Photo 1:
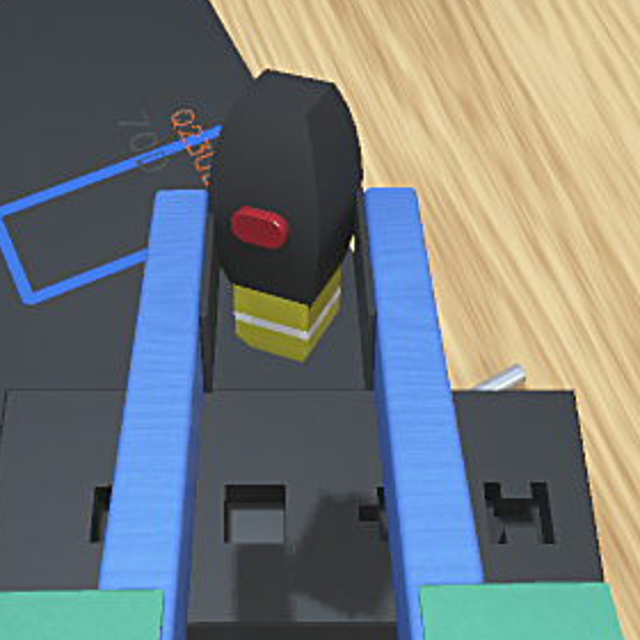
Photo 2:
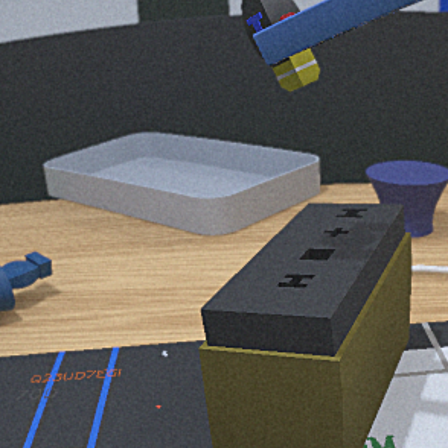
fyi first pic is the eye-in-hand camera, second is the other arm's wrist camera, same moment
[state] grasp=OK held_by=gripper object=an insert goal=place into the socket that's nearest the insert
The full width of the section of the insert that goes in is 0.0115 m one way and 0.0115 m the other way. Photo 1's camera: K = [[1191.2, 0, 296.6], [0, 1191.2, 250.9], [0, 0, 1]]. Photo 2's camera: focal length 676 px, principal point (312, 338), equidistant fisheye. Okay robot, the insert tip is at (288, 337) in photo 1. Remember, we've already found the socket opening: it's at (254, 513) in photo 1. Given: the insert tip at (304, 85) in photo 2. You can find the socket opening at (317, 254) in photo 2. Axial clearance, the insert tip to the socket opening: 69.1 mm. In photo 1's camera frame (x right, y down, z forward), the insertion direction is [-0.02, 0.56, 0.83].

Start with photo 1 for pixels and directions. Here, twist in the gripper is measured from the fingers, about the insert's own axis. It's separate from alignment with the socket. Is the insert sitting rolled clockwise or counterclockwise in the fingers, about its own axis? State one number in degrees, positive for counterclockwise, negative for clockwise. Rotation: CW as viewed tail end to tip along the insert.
-26
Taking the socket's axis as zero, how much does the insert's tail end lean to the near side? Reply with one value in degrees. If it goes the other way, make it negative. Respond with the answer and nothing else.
-20
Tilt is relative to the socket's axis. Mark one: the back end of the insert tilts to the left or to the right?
left
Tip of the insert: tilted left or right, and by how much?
Right by 2°
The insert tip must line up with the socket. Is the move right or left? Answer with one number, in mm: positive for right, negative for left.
-5.4
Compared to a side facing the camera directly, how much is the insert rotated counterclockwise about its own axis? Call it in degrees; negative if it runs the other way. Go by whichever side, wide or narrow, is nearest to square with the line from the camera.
-26
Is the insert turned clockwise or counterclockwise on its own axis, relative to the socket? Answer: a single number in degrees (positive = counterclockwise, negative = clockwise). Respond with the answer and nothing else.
-26
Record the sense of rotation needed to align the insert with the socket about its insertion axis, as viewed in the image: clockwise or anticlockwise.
anticlockwise
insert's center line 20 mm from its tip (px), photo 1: (287, 228)
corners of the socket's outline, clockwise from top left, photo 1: (224, 485), (285, 484), (285, 542), (223, 543)
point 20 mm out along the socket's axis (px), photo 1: (254, 472)
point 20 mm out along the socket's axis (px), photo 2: (312, 208)
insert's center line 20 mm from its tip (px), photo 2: (281, 39)
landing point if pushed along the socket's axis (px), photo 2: (321, 249)
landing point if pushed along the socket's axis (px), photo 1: (282, 512)
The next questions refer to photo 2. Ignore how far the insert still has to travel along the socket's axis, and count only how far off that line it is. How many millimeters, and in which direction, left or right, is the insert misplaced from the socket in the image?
1.7 mm, right
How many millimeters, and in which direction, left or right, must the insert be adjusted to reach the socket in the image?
1.7 mm, left
